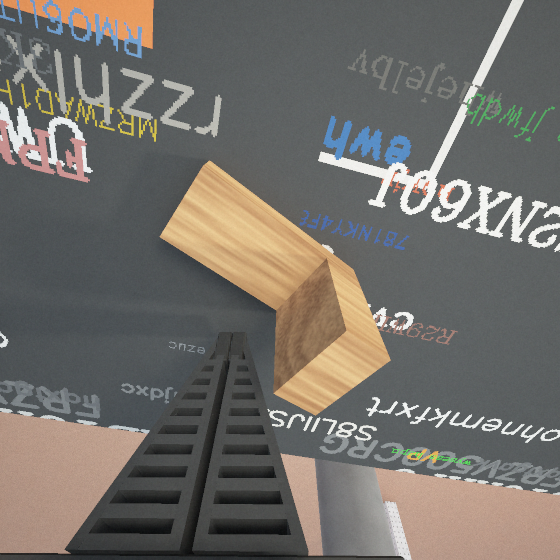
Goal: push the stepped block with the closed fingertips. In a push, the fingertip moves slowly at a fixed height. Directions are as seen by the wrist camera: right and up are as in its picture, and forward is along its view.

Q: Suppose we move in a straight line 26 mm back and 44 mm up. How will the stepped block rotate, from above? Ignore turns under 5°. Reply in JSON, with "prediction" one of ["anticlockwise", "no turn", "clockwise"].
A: {"prediction": "clockwise"}

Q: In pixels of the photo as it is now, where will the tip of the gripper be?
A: (224, 252)

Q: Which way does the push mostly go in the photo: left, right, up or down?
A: up

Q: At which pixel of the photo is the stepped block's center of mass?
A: (290, 289)

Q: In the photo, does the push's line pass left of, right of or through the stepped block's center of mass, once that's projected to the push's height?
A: Left of it

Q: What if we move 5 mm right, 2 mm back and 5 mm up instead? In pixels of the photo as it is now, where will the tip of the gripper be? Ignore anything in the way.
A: (242, 332)
